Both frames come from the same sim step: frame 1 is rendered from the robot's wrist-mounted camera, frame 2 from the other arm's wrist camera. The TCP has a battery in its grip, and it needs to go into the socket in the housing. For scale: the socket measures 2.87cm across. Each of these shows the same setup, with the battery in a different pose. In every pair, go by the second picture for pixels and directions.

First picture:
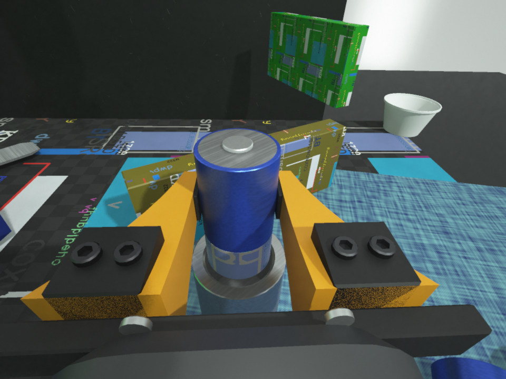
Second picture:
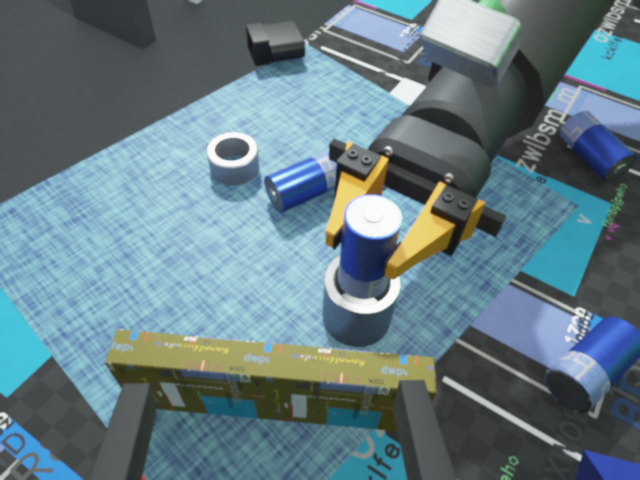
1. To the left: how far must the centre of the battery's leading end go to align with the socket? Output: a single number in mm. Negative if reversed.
0.0

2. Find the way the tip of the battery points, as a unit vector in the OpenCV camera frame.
[-0.04, 0.62, 0.78]

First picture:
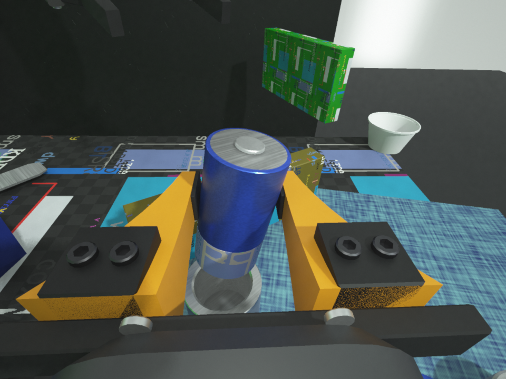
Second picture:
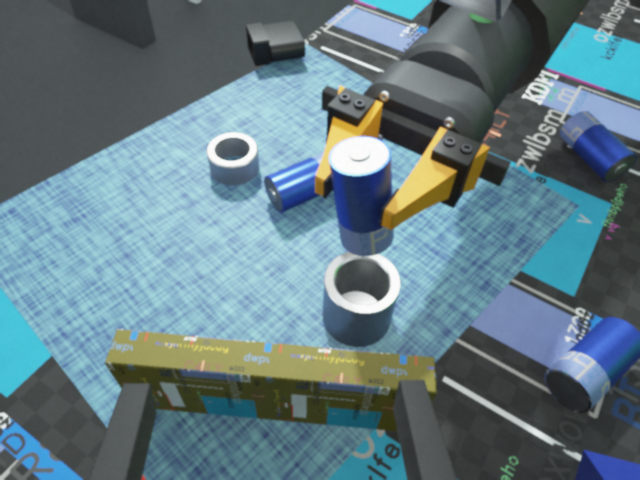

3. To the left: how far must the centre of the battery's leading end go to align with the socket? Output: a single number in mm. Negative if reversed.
-1.2

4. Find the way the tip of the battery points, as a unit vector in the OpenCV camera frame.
[0.12, 0.68, 0.72]

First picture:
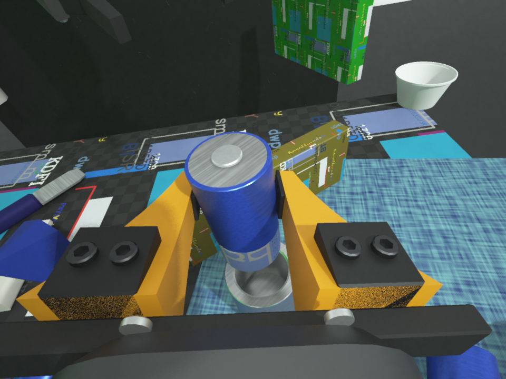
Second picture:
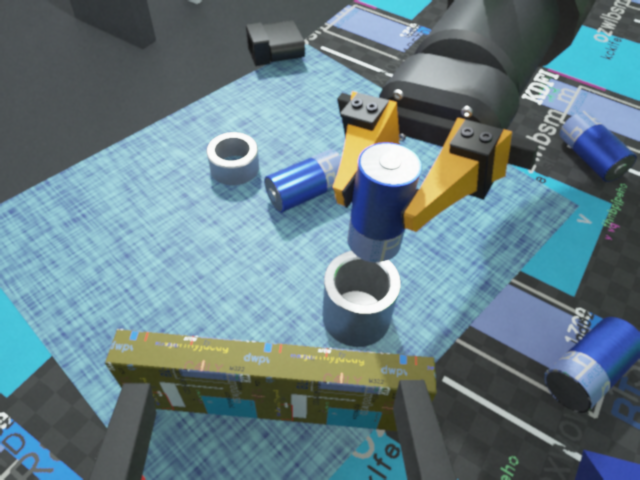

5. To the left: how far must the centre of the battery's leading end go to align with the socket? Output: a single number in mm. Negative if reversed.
2.4

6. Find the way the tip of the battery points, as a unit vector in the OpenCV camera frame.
[-0.06, 0.65, 0.76]

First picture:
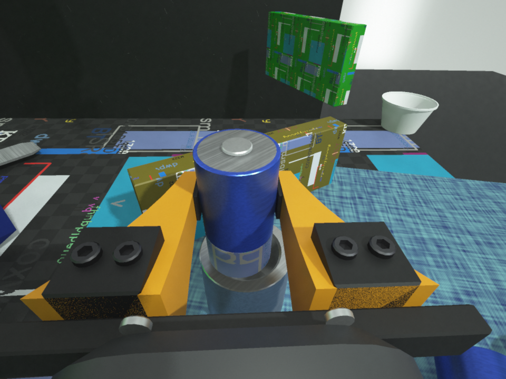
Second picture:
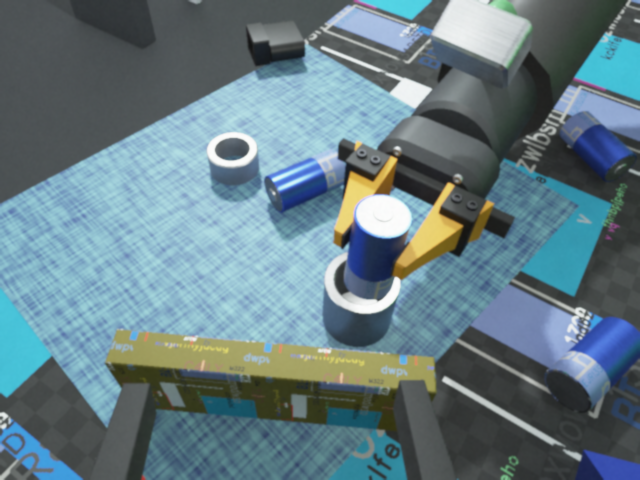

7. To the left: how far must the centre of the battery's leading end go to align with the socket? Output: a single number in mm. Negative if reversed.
3.1

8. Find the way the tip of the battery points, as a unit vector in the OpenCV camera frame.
[-0.07, 0.64, 0.77]
